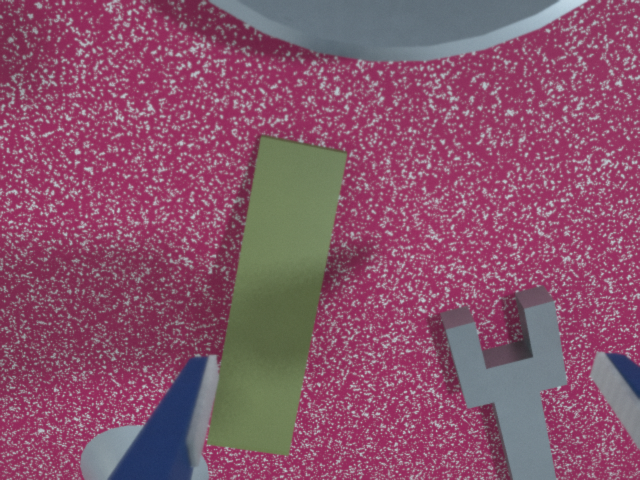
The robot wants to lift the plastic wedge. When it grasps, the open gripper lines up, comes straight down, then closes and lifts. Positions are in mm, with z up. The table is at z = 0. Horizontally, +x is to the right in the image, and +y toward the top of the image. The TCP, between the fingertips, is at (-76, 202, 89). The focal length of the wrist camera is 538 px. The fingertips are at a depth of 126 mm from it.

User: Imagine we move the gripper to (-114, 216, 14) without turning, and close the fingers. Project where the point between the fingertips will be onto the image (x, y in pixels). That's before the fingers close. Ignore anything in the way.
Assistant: (265, 186)

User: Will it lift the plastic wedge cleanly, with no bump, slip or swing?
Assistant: No.
